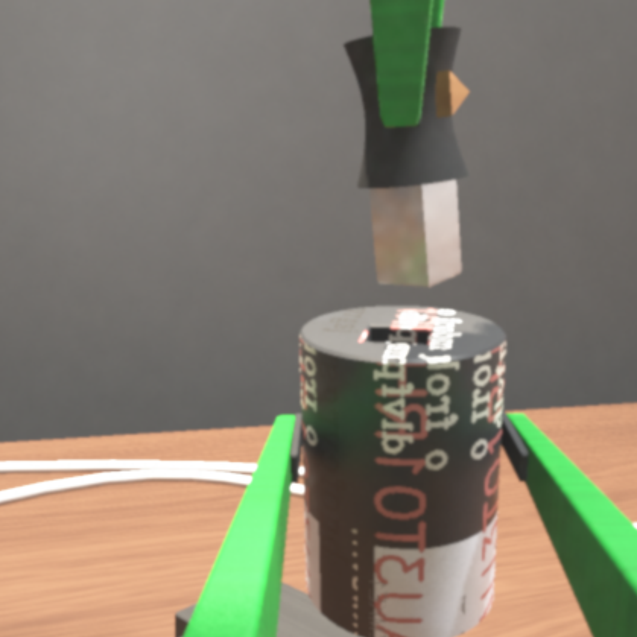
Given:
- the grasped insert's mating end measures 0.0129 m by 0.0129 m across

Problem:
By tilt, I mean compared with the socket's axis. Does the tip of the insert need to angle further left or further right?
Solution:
Further left
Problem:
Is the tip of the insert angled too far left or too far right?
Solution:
Too far right
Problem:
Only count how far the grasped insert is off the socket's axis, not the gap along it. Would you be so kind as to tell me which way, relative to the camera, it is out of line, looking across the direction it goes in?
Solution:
Toward the camera
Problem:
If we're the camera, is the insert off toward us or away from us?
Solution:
toward us
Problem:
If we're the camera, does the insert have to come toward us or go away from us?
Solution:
away from us
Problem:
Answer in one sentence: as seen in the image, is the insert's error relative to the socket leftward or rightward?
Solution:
Its error is rightward.
